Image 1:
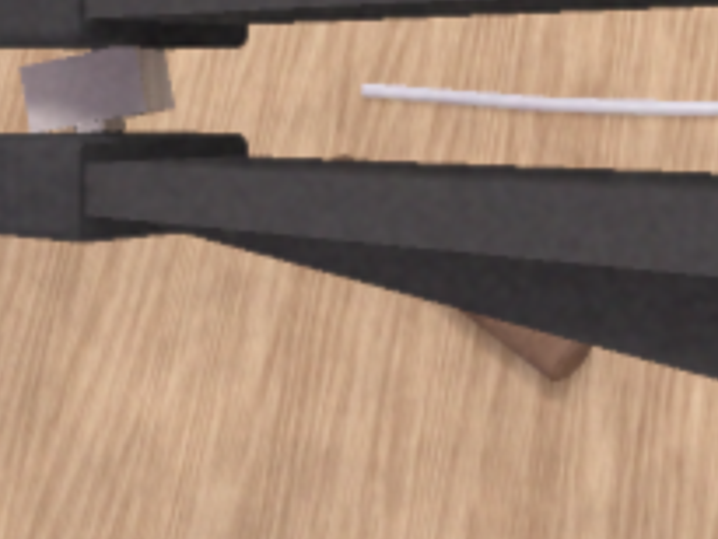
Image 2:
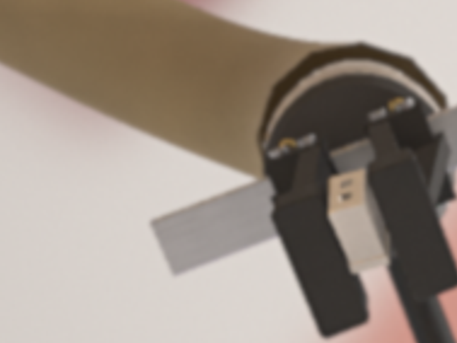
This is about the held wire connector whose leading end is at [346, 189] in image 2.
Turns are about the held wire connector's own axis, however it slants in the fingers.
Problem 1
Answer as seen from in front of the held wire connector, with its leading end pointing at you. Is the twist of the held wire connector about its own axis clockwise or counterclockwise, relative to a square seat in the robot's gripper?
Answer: Clockwise
